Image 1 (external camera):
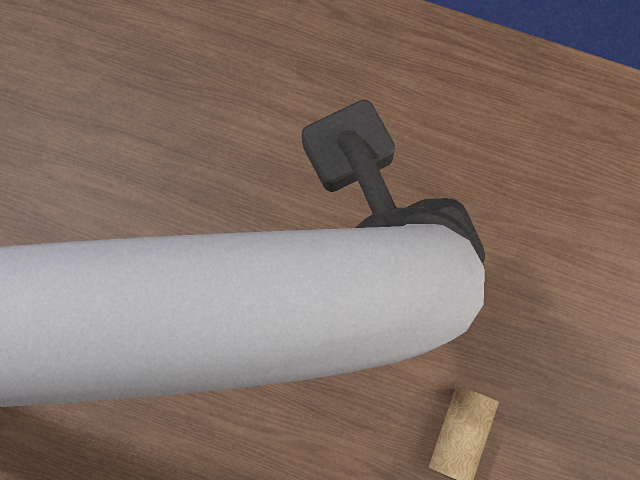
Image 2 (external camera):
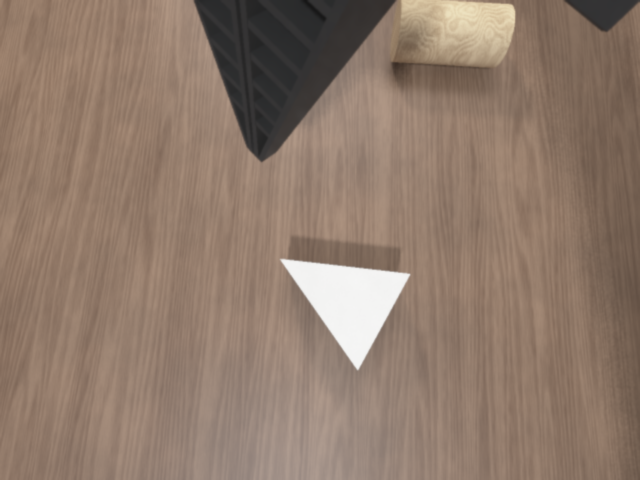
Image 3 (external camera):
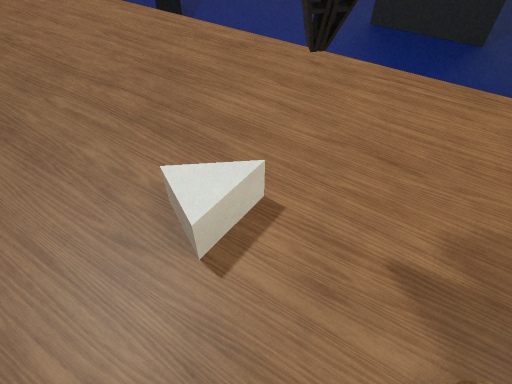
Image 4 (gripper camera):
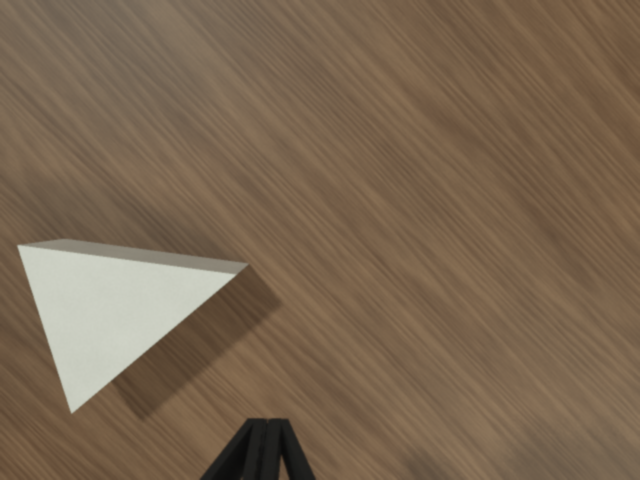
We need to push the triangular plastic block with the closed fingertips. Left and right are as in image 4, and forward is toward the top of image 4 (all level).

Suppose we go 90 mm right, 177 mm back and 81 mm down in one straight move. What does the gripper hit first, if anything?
Nothing
